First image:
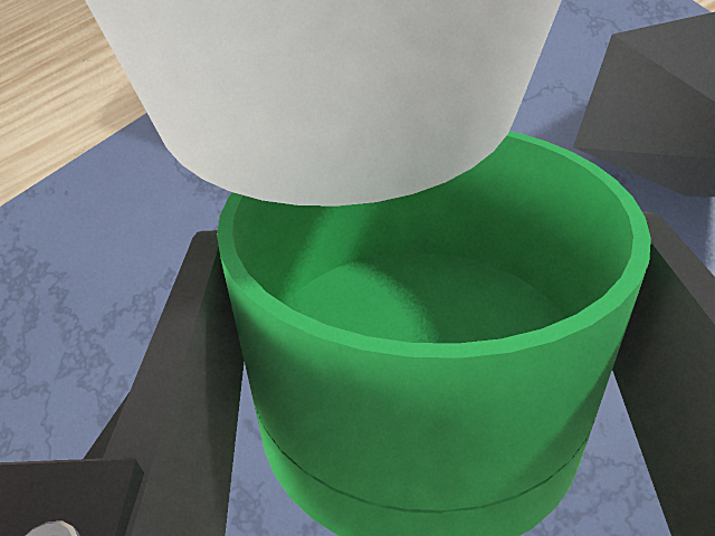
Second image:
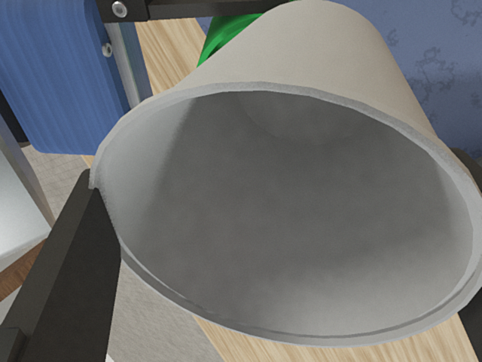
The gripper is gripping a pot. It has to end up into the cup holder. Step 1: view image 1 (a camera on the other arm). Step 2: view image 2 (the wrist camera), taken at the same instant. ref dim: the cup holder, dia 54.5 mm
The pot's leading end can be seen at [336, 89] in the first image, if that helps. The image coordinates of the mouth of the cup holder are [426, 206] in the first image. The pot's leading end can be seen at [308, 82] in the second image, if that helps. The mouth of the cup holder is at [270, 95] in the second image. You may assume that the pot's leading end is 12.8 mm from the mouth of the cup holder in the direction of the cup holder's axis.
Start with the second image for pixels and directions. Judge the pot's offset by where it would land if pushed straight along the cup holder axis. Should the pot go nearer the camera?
No
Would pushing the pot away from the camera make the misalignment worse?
No
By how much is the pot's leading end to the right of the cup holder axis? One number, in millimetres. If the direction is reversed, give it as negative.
13
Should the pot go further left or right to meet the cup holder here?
left
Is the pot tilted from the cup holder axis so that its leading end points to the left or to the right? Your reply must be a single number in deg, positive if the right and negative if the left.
10
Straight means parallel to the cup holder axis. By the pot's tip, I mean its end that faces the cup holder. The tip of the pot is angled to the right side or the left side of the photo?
It is angled to the right side.
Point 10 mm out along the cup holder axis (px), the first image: [428, 141]
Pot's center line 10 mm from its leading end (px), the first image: [332, 21]
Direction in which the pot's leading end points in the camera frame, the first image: [0.03, 0.68, 0.73]
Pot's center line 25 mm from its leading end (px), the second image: [298, 126]
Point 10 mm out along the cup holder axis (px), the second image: [270, 110]
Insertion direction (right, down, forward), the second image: [0.06, -0.68, 0.73]
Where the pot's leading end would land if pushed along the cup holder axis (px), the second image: [305, 64]
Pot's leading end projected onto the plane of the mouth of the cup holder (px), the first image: [341, 168]
